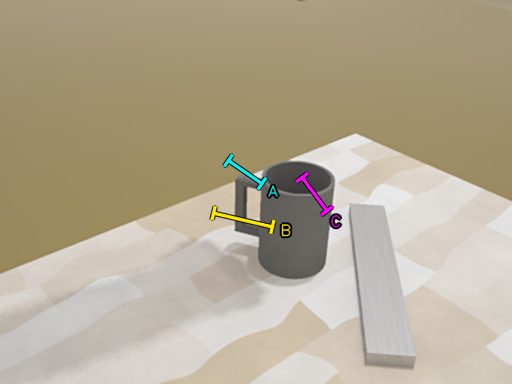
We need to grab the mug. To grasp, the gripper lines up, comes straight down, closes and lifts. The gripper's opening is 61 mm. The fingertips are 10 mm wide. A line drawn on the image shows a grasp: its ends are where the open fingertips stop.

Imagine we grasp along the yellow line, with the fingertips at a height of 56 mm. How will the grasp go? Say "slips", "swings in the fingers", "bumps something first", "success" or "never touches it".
bumps something first
